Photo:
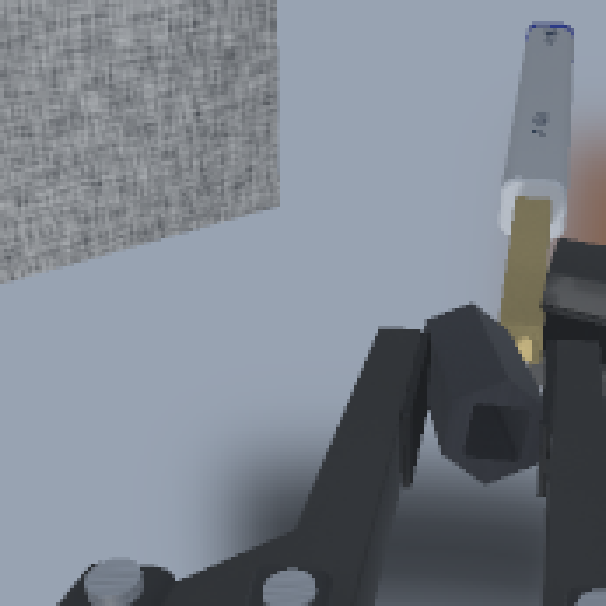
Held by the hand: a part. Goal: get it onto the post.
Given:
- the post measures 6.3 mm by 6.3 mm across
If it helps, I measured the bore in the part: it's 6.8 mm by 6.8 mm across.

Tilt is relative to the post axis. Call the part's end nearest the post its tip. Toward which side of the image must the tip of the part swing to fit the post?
Right
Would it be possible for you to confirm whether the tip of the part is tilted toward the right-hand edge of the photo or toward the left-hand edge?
It is tilted toward the left-hand edge.
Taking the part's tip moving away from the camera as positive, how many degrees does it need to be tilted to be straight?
-13°
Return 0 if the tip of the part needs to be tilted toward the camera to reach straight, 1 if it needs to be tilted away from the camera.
0
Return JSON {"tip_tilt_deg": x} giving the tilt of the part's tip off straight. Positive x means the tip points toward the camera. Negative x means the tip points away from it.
{"tip_tilt_deg": -13}
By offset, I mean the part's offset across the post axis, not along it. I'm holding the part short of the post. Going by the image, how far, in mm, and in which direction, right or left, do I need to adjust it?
7.7 mm, right
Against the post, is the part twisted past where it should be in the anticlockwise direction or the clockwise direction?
clockwise
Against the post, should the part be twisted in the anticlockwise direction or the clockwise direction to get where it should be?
anticlockwise
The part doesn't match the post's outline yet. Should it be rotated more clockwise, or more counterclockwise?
It should be rotated more counterclockwise.
